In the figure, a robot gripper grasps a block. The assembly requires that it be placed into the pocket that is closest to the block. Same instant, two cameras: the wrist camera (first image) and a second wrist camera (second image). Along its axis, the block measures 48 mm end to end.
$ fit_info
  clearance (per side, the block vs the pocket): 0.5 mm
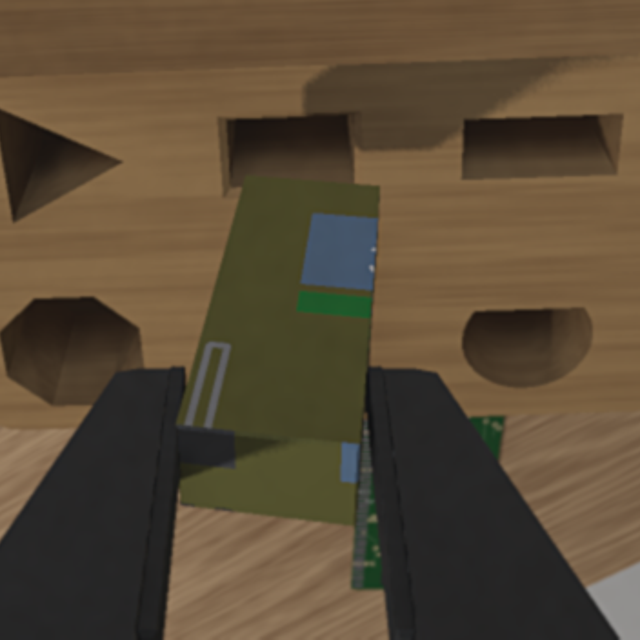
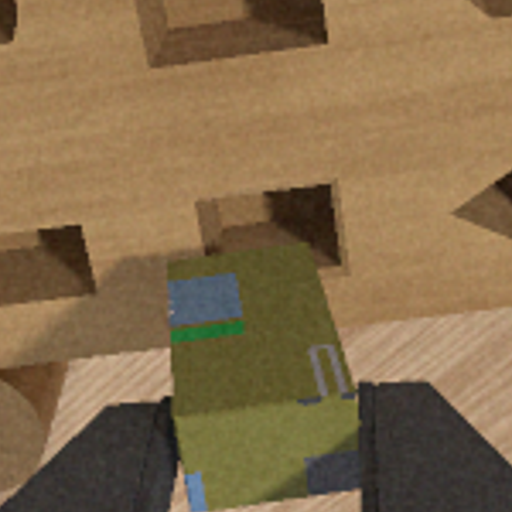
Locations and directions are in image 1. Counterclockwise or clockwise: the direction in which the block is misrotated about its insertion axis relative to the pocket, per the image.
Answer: clockwise
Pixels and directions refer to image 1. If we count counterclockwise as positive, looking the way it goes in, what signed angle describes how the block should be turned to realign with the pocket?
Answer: 2°
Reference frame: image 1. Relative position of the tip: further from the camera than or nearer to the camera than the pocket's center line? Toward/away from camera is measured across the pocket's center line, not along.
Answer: nearer
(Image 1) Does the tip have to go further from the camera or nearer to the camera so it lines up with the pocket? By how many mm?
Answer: further, 1.1 mm
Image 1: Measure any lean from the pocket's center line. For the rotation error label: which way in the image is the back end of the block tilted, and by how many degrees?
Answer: Left, 8°
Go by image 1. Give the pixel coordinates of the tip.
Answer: (312, 213)
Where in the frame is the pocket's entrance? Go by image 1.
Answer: (291, 156)
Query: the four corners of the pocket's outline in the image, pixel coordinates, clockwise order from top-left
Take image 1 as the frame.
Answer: (225, 123), (354, 118), (355, 188), (230, 192)
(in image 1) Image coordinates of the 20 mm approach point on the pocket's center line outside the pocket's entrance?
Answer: (292, 228)
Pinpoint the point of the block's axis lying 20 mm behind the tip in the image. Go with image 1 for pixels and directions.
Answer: (296, 303)
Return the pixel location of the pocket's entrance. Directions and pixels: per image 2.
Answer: (268, 237)
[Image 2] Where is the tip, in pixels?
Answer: (243, 291)
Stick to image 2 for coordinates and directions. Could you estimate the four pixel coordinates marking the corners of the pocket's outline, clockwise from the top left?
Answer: (193, 204), (330, 186), (341, 269), (209, 285)
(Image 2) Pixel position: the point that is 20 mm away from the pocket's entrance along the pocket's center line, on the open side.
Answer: (261, 289)
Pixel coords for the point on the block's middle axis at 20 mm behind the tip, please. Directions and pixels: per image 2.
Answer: (253, 349)
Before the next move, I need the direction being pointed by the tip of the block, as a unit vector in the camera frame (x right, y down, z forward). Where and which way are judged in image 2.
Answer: [-0.11, -0.49, 0.87]
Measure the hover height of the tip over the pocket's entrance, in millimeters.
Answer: 17.8 mm
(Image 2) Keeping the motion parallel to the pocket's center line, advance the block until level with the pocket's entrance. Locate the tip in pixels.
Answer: (250, 245)
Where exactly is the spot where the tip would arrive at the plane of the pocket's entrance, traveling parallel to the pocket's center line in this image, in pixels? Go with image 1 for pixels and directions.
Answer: (308, 150)
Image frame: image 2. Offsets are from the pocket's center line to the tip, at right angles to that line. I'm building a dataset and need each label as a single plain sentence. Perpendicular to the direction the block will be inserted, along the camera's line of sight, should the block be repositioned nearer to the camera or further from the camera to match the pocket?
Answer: It should be repositioned nearer to the camera.
